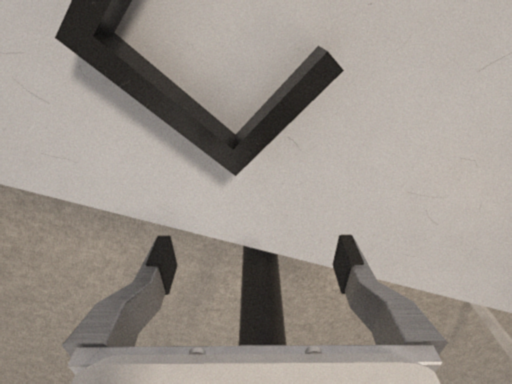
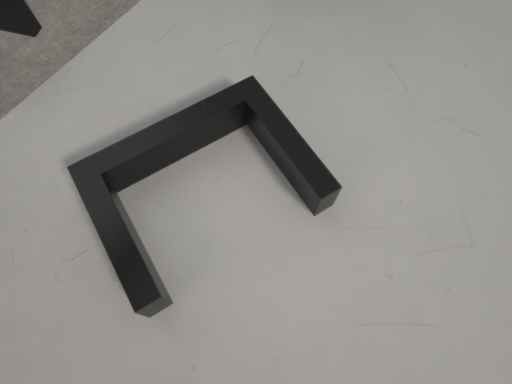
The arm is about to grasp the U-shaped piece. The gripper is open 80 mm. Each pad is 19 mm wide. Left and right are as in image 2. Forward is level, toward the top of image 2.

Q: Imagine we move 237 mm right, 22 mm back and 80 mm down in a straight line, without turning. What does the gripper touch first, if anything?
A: Nothing
